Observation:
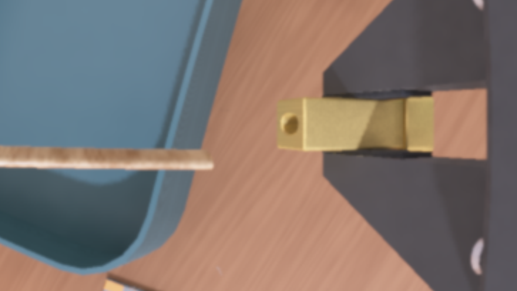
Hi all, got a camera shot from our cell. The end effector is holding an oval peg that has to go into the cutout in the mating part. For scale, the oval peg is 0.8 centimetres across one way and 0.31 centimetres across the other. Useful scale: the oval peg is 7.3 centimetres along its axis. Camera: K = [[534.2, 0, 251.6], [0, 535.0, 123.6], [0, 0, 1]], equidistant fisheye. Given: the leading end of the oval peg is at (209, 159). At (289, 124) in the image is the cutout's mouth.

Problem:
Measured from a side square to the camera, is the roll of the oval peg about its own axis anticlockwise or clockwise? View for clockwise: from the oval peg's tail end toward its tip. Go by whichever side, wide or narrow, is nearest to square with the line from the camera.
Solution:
clockwise
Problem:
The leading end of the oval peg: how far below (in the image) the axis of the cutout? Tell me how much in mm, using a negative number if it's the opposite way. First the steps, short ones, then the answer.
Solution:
Tip at (209, 159), cutout at (289, 124)
Gap along the axis ≈ 17.3 mm
Pushed straight in, it lands at (289, 157)
Its miss has a component of 33.7 px toward the bottom of the picture
Scale that way ≈ 4.74 px/mm
Offset = 33.7 / 4.74 = 7.1 mm
So: 7.1
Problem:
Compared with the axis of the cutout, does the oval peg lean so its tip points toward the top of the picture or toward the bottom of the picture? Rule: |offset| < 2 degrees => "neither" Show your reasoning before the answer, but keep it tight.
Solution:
Tip at (209, 159)
30 mm back along its center line: (58, 157)
If it were straight, that would be at (58, 161)
The difference has a component of 3.9 px toward the top of the picture
At about 5.21 px/mm, that's 3.9 / 5.21 = 0.7 mm
Its tail end leans asin(0.7 / 30) = 1° that way, so its tip points toward the bottom of the picture
So: neither
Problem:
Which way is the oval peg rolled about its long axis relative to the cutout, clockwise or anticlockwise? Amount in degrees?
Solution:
clockwise, 15 degrees
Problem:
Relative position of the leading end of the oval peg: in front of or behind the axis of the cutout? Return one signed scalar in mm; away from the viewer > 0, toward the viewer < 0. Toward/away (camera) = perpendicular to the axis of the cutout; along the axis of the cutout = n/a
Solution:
0.3
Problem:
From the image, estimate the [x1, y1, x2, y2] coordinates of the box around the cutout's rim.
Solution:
[281, 114, 297, 134]
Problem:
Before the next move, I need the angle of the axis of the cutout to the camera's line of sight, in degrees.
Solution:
68 degrees
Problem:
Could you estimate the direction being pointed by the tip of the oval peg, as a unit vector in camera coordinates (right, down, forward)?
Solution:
[0.94, 0.03, 0.33]
